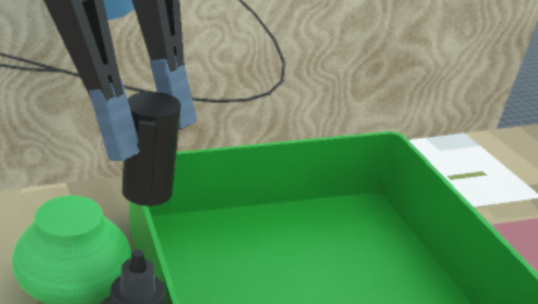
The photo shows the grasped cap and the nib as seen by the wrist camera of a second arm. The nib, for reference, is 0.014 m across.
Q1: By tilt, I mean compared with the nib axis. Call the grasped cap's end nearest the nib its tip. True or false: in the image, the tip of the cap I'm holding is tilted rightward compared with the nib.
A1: False

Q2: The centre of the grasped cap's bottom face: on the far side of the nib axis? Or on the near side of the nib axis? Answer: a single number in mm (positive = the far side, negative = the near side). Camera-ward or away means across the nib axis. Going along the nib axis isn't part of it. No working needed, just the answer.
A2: -2.8

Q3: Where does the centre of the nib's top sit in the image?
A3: (137,253)

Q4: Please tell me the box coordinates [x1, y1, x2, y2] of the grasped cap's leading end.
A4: [121, 178, 172, 206]

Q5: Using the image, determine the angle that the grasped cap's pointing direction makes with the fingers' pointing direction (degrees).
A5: 22°

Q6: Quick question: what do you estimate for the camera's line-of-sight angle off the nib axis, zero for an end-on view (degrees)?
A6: 50°

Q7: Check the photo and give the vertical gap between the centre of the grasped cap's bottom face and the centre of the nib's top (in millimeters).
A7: 30.0 mm

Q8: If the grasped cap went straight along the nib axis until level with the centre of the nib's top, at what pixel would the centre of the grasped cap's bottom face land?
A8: (146,258)

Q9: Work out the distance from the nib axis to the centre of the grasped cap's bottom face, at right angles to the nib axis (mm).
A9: 4.1 mm
